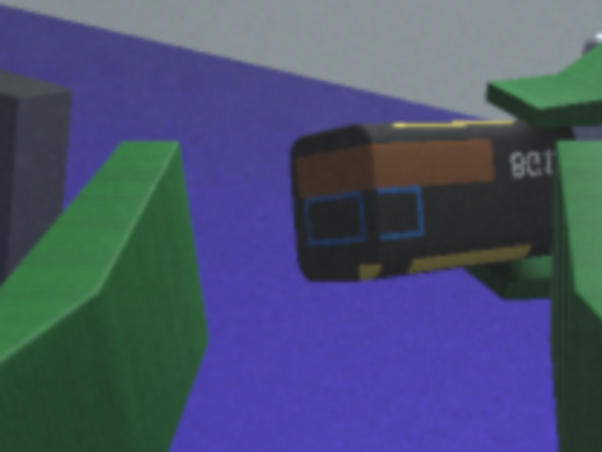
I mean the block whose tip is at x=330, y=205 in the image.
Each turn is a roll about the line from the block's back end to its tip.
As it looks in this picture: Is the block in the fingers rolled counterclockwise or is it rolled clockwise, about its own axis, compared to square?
counterclockwise

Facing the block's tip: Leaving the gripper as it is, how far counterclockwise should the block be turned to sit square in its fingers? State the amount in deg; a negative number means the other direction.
-25
